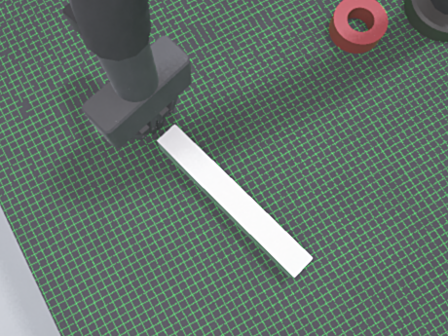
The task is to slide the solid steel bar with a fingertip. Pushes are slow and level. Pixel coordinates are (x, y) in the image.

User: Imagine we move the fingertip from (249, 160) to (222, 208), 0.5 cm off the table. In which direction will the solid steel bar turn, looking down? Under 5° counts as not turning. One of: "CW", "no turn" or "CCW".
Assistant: CCW
